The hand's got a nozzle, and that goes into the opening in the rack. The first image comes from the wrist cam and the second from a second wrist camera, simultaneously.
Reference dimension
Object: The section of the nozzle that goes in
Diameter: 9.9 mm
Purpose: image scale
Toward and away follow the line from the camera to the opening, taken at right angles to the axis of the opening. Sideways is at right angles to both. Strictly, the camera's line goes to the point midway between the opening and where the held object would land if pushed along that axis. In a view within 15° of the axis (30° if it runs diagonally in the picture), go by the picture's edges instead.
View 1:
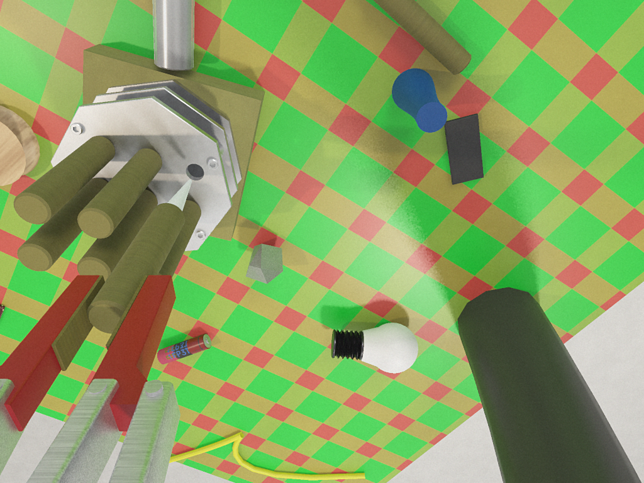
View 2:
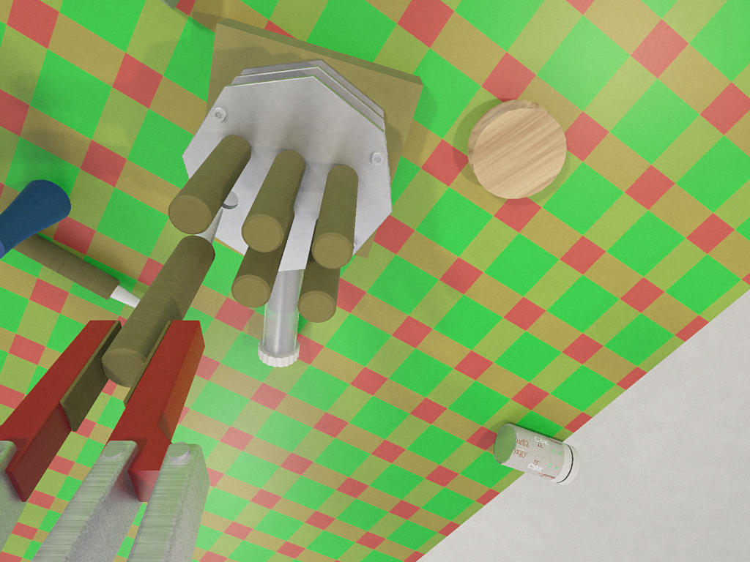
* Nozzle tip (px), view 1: (190, 180)
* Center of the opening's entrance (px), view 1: (194, 172)
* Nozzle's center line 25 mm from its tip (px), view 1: (178, 201)
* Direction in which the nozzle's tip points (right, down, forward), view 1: [0.00, -0.53, 0.85]
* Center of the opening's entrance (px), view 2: (227, 199)
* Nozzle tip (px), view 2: (221, 209)
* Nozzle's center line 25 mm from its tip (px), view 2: (207, 233)
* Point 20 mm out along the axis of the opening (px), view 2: (217, 216)
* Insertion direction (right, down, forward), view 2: [0.00, -0.53, 0.85]
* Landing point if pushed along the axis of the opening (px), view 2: (227, 199)
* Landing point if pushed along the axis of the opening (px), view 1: (195, 172)
